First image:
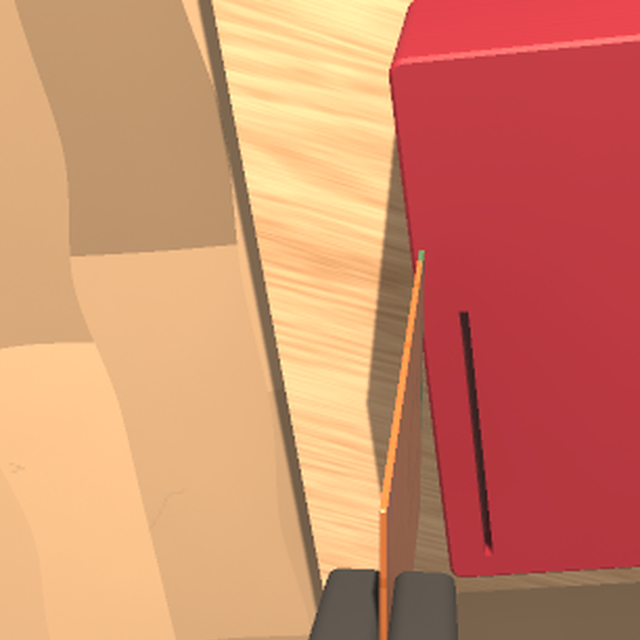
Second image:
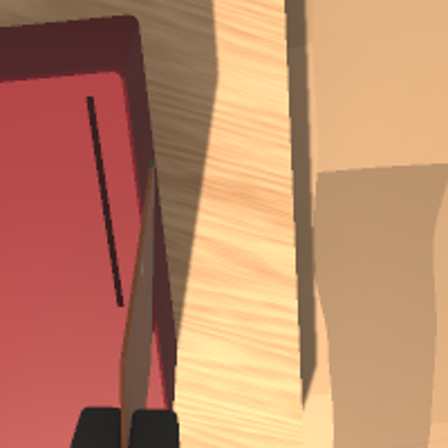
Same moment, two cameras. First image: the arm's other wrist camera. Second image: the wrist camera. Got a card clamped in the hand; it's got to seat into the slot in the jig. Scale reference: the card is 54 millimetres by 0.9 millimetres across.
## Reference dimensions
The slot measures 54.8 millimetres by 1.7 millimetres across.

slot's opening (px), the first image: (477, 440)
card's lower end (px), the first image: (419, 384)
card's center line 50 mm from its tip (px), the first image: (401, 531)
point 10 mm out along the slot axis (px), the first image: (476, 466)
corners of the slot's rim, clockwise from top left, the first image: (459, 315), (468, 314), (493, 552), (484, 552)
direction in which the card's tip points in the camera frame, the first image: [0.05, -0.53, 0.84]
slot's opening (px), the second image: (106, 207)
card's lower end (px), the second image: (151, 263)
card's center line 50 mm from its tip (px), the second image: (137, 376)
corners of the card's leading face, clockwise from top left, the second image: (150, 165), (154, 165), (151, 352), (148, 352)
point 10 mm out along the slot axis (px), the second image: (102, 225)
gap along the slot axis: 2.9 mm
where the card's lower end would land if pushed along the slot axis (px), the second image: (151, 258)
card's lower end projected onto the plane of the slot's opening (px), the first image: (420, 377)
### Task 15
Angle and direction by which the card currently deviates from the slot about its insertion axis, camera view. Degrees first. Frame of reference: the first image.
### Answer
7° clockwise
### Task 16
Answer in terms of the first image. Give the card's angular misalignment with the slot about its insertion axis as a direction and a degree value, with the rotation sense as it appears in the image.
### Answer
clockwise 7 deg
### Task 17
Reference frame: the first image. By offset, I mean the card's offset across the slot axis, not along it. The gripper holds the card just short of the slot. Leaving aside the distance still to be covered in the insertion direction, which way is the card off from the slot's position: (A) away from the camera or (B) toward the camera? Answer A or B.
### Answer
B
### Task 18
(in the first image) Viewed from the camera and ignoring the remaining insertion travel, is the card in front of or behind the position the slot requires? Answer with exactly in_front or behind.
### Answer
in_front
